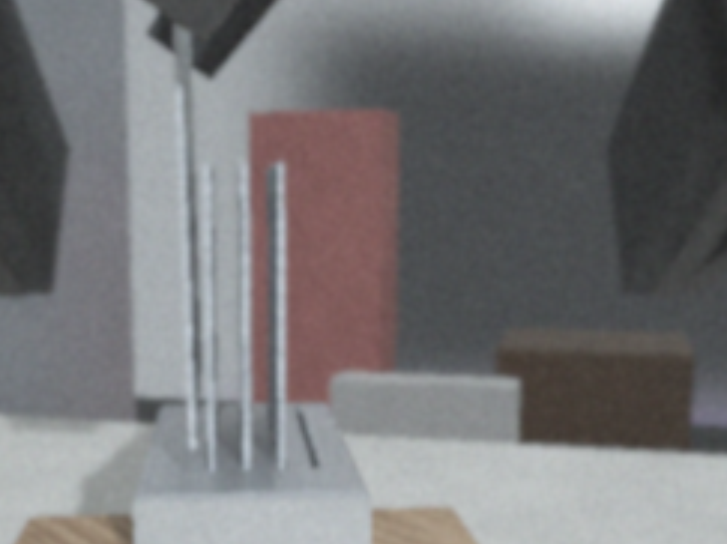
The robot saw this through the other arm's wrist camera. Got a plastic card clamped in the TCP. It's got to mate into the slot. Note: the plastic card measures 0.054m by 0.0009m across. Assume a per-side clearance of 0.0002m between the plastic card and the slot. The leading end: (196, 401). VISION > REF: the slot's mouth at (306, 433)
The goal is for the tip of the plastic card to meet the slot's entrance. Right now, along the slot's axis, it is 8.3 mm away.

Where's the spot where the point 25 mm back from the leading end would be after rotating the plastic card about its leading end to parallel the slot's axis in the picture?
(194, 266)
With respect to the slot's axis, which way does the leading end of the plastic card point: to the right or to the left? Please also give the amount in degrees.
1° right
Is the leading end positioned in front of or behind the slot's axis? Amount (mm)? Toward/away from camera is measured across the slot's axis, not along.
Hard to tell from this view: probably between 13.0 mm in front and 2.0 mm in front. A closer look or another angle would help.
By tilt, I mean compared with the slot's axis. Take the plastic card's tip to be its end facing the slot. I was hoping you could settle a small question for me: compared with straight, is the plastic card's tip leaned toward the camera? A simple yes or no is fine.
No
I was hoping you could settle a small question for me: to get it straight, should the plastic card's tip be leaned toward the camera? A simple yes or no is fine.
Yes
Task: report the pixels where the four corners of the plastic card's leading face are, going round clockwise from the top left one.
(197, 365), (201, 365), (195, 447), (190, 447)
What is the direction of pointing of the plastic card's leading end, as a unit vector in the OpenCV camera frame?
[0.00, 0.96, 0.27]
